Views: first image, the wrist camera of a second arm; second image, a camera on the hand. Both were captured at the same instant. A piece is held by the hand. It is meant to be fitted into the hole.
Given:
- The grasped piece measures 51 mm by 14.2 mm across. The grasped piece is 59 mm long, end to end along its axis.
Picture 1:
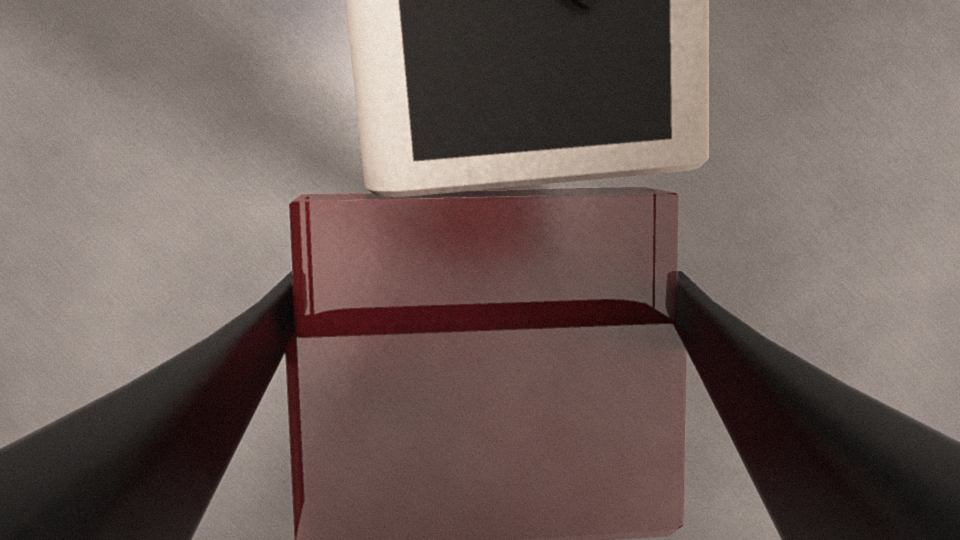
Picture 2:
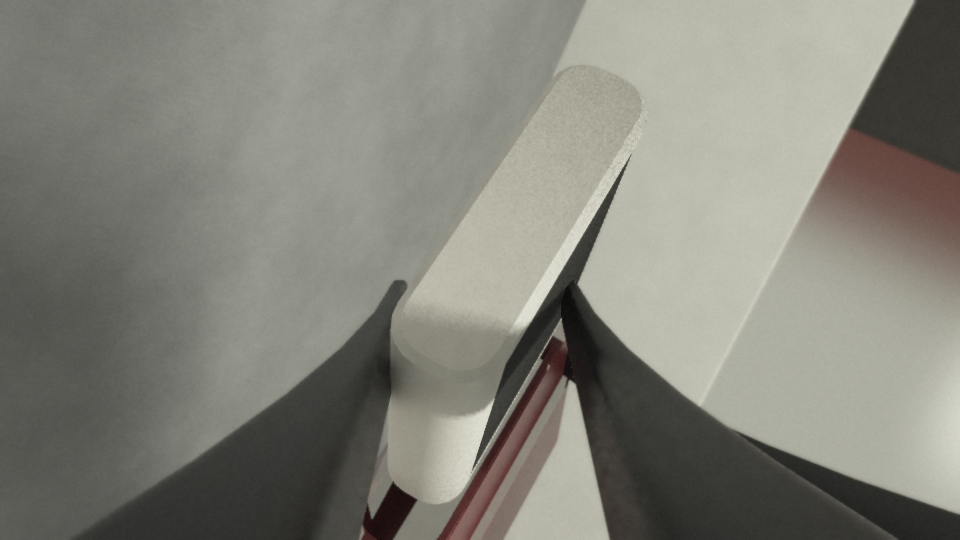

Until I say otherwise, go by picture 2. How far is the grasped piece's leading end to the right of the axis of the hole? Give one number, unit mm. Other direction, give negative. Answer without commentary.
4.0
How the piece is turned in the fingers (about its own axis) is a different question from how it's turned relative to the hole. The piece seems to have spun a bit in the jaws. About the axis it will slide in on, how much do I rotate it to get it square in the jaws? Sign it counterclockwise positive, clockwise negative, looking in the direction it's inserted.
29°
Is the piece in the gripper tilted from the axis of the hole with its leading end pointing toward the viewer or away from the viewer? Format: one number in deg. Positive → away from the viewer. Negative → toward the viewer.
7
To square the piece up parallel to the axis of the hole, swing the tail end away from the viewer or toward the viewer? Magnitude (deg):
Away, 7 degrees
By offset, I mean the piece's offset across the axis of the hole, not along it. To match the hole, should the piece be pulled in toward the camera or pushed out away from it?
Pulled in
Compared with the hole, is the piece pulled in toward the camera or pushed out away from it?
Pushed out
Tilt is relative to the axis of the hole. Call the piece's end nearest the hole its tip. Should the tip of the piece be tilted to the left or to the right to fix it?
The tip should be tilted to the right.
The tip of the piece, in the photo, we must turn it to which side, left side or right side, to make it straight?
right
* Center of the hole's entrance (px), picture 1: [482, 193]
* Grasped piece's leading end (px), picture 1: [537, 176]
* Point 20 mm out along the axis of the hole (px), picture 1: [479, 55]
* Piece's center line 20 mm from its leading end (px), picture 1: [530, 38]
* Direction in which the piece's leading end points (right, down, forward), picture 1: [0.07, 0.96, 0.28]
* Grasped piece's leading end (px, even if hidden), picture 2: [484, 375]
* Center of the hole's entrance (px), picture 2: [461, 417]
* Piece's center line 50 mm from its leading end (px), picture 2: [521, 238]
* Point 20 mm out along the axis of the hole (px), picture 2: [460, 362]
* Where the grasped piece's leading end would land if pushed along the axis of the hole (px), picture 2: [483, 381]
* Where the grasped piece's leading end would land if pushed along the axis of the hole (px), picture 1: [537, 192]
